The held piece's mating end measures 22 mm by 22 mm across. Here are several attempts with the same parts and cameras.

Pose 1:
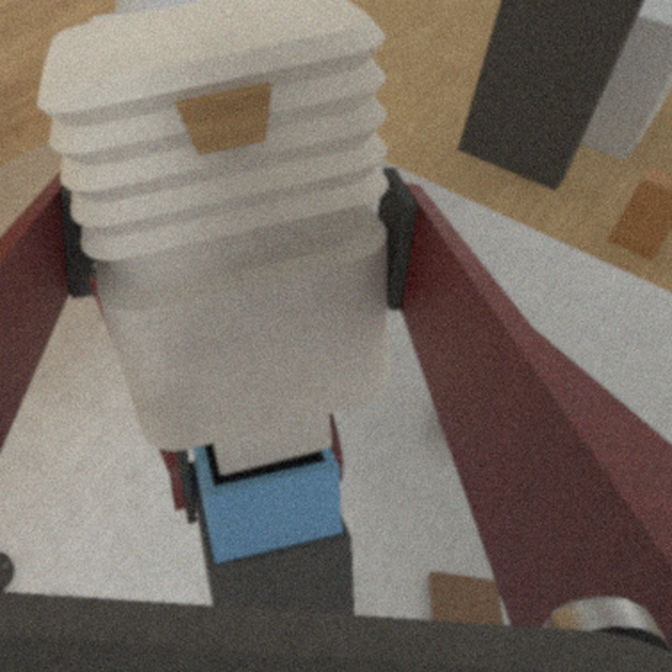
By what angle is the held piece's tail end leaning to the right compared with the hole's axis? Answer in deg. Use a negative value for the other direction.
-2.8

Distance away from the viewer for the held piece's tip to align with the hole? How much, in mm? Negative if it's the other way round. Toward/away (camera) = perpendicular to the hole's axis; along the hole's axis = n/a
-0.5
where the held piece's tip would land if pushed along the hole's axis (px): x=264, y=431

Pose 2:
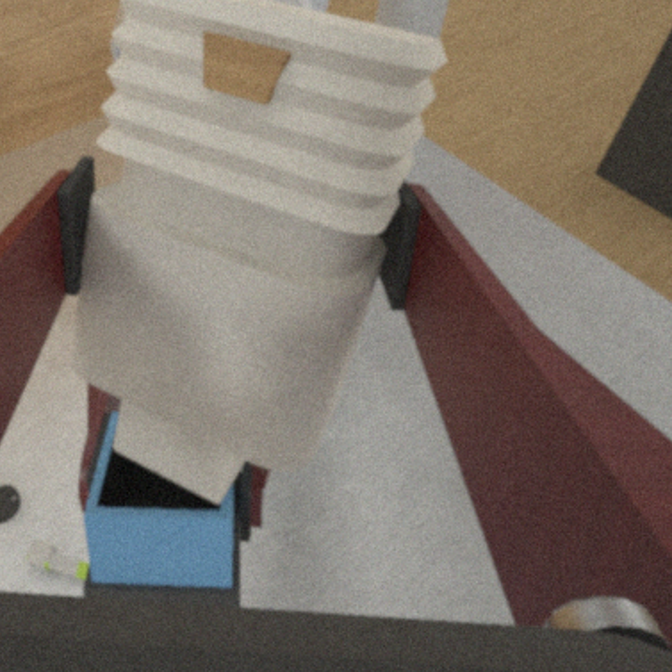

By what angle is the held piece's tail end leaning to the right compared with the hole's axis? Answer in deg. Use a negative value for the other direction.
+12.6

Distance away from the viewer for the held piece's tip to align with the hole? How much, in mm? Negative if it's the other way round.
-0.4
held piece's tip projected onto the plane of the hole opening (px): x=191, y=456
